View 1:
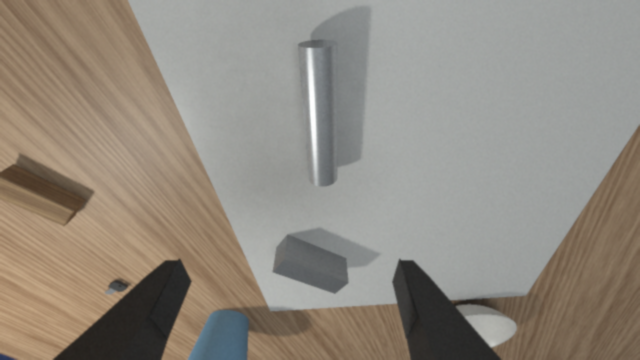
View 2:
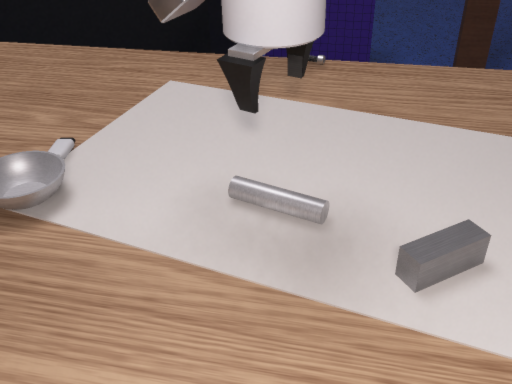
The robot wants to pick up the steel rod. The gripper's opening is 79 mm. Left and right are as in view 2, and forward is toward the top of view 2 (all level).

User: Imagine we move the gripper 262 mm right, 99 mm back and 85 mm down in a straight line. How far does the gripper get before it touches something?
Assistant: All the way
